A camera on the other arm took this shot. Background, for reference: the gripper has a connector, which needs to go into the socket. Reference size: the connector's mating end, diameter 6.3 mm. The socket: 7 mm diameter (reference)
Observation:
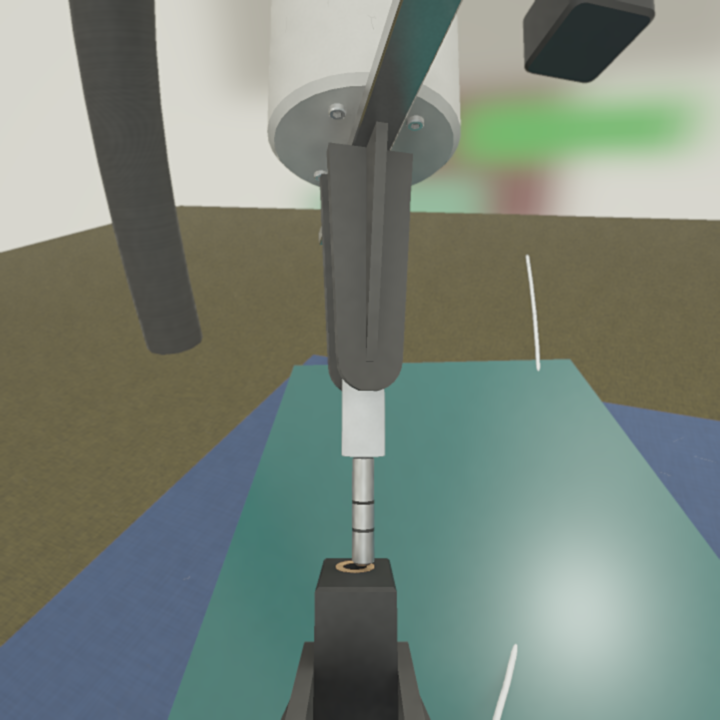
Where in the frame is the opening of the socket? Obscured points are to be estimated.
(354, 566)
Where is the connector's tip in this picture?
(363, 563)
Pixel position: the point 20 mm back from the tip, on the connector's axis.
(363, 490)
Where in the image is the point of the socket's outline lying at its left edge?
(342, 566)
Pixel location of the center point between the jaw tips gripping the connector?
(363, 392)
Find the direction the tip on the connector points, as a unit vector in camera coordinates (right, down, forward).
[0.00, 0.99, -0.14]
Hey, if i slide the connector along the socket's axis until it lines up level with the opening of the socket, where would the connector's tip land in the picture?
(363, 568)
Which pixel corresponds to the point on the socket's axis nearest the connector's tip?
(354, 561)
